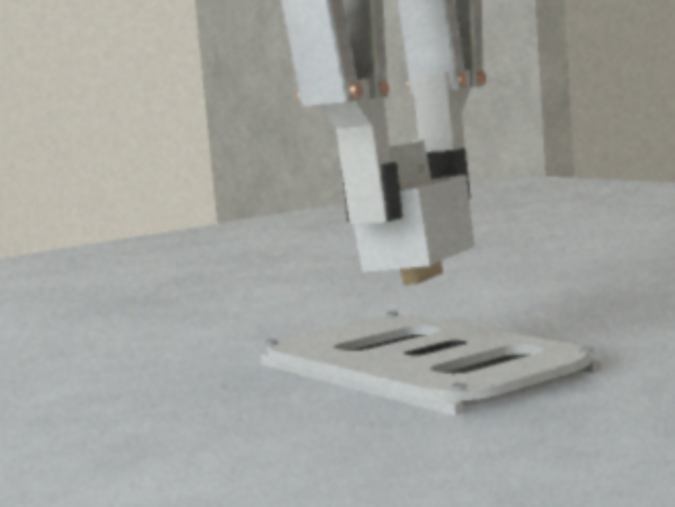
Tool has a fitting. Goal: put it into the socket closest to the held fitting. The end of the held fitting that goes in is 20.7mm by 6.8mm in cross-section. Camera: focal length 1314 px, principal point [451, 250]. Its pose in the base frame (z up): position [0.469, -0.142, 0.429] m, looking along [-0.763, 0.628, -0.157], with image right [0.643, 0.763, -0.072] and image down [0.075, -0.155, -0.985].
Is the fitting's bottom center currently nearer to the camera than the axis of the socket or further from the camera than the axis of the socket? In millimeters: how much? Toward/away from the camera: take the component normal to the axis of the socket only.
Unclear from this view: somewhere between 2.0 mm nearer and 10.0 mm further. I'd look again from closer, or from another side.
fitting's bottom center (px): [423, 279]
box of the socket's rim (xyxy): [403, 339, 467, 356]

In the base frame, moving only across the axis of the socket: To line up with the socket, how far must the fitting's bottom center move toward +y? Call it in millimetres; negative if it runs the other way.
-0.3
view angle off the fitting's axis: 83°
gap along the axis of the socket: 22.4 mm

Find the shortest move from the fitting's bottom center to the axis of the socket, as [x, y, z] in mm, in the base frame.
[4.1, -0.3, 0.0]
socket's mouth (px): [435, 347]

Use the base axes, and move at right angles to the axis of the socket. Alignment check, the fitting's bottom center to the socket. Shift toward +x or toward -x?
+x

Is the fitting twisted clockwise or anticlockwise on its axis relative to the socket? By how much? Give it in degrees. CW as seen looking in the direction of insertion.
26° anticlockwise

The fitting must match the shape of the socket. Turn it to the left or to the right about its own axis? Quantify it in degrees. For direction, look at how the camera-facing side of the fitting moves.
26° left
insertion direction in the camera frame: [0.07, 0.99, 0.16]

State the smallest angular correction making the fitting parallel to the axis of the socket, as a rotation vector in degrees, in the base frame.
[-2, 5, 0]

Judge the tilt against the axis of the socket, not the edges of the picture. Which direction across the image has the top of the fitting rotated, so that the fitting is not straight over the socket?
Left

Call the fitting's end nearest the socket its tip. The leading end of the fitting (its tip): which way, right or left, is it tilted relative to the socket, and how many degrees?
Right, 5°
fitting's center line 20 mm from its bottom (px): [413, 218]

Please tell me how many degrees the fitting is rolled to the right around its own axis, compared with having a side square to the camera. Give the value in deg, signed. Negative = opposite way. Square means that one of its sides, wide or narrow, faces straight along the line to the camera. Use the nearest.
-27
